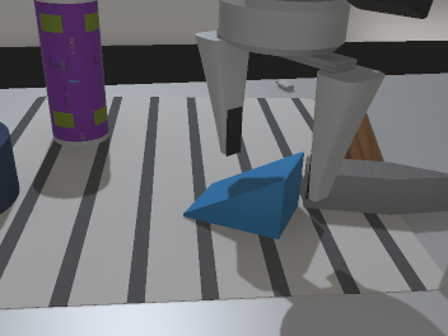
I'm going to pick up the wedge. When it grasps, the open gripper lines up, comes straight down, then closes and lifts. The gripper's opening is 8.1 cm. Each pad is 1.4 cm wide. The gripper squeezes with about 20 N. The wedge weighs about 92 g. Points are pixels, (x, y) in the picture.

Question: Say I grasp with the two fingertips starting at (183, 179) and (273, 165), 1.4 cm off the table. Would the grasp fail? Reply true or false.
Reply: true
